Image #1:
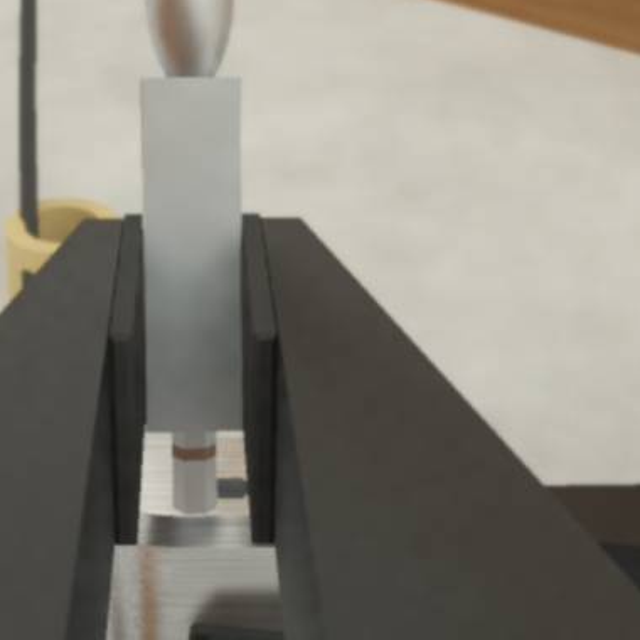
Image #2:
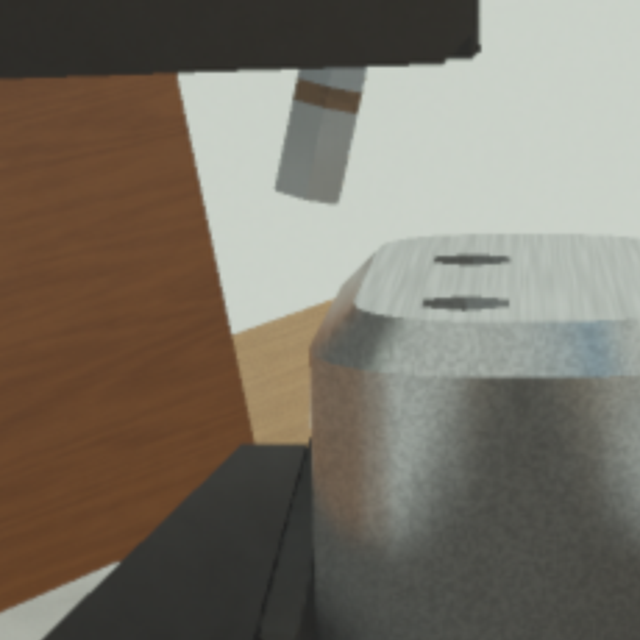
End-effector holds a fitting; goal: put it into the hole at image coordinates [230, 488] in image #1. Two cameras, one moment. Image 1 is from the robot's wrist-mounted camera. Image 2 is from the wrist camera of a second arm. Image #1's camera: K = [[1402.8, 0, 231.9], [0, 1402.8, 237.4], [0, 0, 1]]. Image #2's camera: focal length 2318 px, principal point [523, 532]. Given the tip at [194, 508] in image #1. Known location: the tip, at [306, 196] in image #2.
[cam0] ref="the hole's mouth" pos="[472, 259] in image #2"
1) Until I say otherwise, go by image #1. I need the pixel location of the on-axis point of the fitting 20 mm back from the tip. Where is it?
[192, 290]
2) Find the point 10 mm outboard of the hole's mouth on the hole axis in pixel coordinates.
[230, 395]
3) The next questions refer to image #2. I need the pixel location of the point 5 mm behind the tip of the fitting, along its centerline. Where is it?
[326, 103]
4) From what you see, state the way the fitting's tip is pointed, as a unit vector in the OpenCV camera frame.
[-0.23, 0.95, 0.23]
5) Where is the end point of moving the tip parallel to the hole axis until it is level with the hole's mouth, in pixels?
[308, 251]
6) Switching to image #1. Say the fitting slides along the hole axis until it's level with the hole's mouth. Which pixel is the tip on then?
[195, 536]
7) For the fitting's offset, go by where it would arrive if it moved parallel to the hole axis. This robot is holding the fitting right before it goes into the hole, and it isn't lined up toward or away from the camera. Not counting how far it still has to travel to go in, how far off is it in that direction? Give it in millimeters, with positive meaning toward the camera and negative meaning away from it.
+9 mm
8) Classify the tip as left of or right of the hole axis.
left
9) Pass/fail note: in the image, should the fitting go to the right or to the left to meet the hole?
To the right
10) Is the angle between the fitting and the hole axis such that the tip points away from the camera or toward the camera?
toward
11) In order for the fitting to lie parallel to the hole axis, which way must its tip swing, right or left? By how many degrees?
0 degrees
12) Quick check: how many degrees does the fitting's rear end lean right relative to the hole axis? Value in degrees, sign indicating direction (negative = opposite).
0
